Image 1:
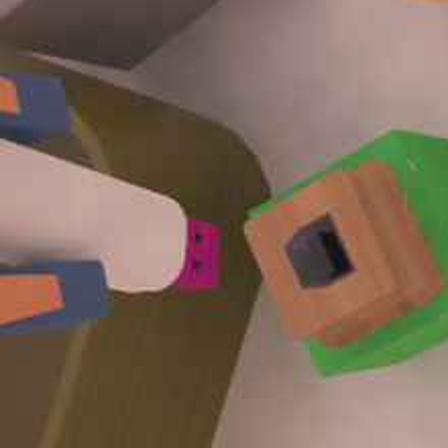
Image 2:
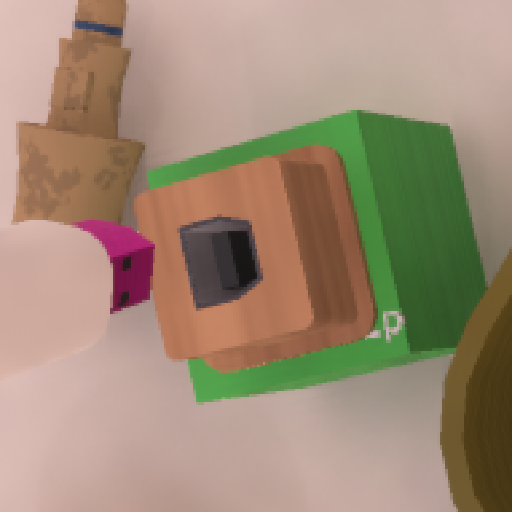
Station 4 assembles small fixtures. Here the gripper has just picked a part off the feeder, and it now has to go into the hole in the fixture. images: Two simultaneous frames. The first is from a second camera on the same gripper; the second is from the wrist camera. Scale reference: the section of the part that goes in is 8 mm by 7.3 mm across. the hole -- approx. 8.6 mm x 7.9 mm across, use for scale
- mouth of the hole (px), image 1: [317, 254]
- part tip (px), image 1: [194, 258]
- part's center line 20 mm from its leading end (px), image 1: [110, 234]
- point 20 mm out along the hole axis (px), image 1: [255, 255]
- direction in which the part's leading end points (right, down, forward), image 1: [0.44, 0.19, 0.88]
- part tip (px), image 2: [121, 264]
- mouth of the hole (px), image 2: [221, 259]
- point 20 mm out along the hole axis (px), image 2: [137, 260]
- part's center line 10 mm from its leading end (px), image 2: [69, 281]
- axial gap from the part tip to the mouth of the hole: 30.1 mm
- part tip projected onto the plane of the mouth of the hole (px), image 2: [251, 263]
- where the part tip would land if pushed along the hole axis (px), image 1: [295, 257]
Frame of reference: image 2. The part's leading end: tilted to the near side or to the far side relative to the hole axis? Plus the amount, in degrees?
1° to the near side
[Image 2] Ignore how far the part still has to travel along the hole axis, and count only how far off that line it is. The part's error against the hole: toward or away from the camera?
Toward
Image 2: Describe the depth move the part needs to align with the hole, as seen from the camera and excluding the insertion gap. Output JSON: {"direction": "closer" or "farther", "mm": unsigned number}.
{"direction": "farther", "mm": 3.7}
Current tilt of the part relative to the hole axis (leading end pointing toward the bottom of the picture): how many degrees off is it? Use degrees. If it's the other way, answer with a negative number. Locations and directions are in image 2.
-9
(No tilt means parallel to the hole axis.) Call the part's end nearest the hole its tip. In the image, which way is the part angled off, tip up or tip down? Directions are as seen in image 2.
Tip up
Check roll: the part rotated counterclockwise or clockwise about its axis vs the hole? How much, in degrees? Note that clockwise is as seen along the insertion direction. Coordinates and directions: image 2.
25° clockwise
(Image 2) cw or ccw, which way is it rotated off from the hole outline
cw
